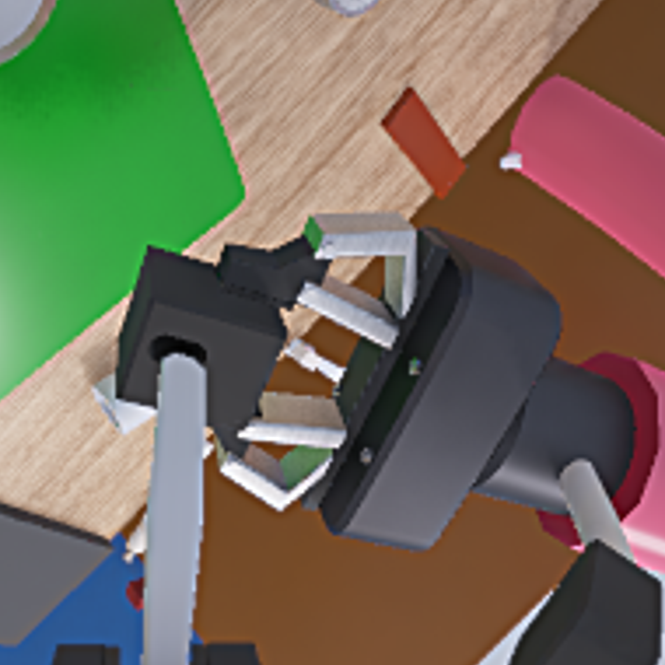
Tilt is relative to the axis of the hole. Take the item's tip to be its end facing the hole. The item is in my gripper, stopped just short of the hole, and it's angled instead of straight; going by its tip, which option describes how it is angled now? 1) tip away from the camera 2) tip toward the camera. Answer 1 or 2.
2

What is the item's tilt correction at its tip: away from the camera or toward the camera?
The tip needs 3.6° away from the camera.

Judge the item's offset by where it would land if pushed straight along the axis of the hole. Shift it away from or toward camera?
Away

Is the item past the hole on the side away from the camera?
No

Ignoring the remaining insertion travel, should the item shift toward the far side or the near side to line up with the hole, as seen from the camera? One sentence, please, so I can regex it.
It should shift toward the far side.

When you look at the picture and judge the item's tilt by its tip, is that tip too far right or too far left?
The tip is too far right.

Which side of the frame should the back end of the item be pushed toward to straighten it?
Right
